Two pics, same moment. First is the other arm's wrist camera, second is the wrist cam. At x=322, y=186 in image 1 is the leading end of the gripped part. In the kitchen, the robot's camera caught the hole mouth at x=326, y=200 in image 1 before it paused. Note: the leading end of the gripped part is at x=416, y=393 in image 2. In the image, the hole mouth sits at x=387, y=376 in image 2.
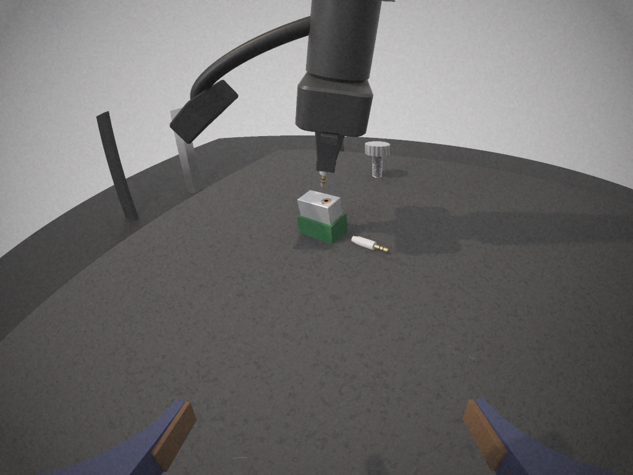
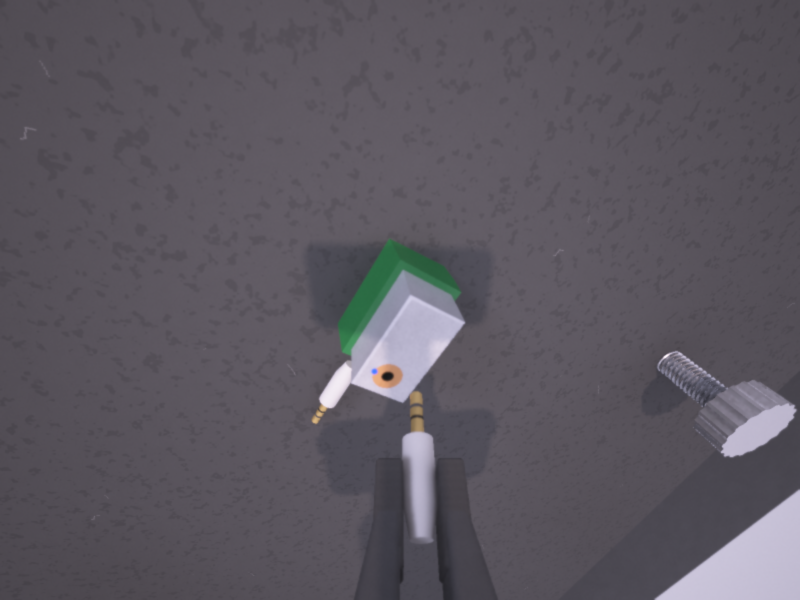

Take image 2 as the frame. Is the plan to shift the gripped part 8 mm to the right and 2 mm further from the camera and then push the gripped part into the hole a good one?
Not yet. That move goes the wrong way. Tilt the gripped part's tail end 8 degrees to the right and 14 degrees nearer to the camera, pivoting on its tip. Move the gripped part 8 mm to the left and 2 mm further from the camera. Then push it straight in.
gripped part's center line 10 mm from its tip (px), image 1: x=323, y=177
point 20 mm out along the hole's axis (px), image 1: x=323, y=181
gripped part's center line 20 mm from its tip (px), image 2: x=418, y=462
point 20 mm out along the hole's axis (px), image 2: x=393, y=423
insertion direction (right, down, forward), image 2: [-0.11, -0.47, 0.88]
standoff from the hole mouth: 12 mm
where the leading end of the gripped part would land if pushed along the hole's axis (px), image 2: x=410, y=368
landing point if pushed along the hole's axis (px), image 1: x=324, y=196
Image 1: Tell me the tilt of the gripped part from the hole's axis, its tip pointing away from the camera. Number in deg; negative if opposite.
9
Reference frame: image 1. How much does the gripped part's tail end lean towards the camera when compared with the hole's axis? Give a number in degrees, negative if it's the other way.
9
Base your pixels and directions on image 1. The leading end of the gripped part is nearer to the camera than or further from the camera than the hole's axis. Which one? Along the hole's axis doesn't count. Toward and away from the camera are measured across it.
further
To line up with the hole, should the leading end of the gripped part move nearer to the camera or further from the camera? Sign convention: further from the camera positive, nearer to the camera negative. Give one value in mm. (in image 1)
-8
